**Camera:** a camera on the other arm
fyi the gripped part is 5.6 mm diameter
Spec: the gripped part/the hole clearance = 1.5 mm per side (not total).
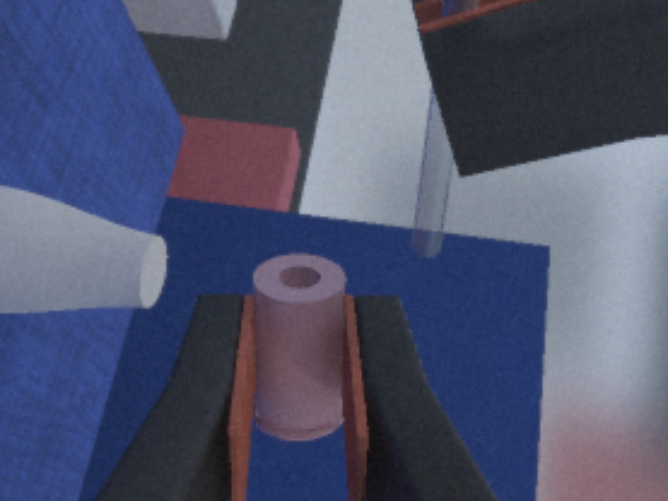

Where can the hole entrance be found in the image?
(299, 277)
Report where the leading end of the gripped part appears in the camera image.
(425, 247)
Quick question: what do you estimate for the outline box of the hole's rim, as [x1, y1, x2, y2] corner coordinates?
[278, 266, 320, 288]
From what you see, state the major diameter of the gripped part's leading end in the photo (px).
30
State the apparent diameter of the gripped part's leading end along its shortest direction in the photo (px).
20
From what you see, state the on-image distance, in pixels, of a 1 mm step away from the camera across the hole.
2.6
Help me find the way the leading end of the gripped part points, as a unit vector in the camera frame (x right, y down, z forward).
[-0.02, 0.80, 0.60]
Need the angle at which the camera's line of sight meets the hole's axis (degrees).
58.8
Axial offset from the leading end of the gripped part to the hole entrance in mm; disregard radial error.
10 mm
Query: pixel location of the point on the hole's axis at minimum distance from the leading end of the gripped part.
(299, 233)
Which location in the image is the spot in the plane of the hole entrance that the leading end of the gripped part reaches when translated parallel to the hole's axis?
(422, 291)
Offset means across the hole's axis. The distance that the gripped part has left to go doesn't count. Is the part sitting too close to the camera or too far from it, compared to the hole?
Too close
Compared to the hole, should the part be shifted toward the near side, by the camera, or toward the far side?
Toward the far side, 3 mm.
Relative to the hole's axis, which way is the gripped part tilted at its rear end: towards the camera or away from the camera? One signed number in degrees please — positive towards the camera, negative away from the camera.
13.9
